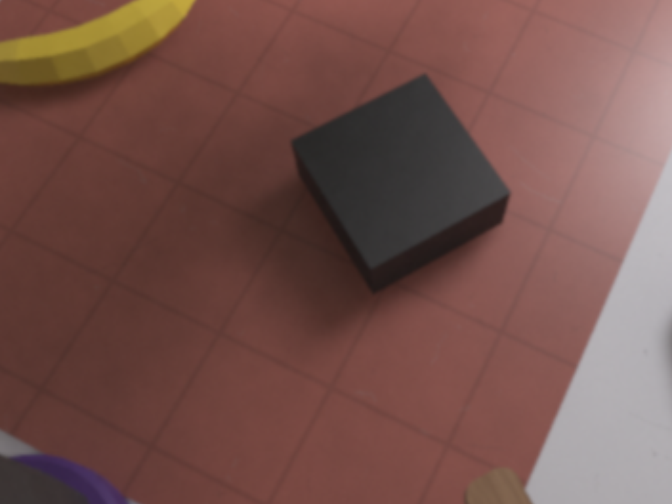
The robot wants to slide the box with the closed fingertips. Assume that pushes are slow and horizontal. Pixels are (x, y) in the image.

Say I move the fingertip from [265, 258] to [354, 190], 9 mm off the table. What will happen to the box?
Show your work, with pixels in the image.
In the image, it goes mostly right.
The center of mass is at [399, 183]. Projected to the push's height, it's at [399, 190].
The push's line passes above the center of mass.
Pushing right, above the center of mass, turns it clockwise.
Answer: It slides, and turns clockwise by about 10° (seen from above).
